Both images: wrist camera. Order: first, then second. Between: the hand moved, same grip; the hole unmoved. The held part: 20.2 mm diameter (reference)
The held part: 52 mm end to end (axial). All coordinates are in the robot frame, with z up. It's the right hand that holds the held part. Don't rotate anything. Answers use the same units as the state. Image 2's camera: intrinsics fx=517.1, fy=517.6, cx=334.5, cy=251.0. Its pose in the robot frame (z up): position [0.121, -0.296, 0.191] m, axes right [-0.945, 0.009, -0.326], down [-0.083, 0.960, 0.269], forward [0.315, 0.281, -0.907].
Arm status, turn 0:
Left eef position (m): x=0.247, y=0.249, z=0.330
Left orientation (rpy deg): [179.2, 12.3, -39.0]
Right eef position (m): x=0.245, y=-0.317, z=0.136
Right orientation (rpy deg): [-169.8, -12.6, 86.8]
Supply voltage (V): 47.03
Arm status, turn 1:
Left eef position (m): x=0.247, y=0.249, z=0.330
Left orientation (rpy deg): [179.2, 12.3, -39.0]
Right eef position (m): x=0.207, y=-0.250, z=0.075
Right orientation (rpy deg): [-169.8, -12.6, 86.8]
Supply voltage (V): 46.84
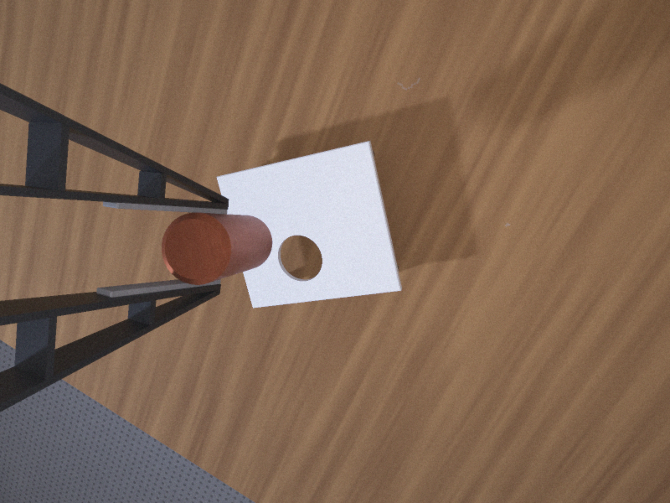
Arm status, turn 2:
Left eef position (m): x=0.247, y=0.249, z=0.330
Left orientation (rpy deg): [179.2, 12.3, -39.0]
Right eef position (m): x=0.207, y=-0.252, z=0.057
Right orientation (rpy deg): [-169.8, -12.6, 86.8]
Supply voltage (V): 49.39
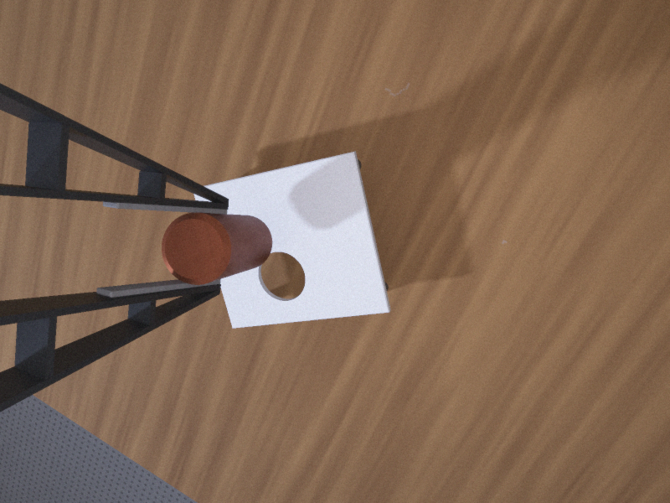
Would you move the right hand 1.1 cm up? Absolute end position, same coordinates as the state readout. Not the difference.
x=0.207, y=-0.252, z=0.068
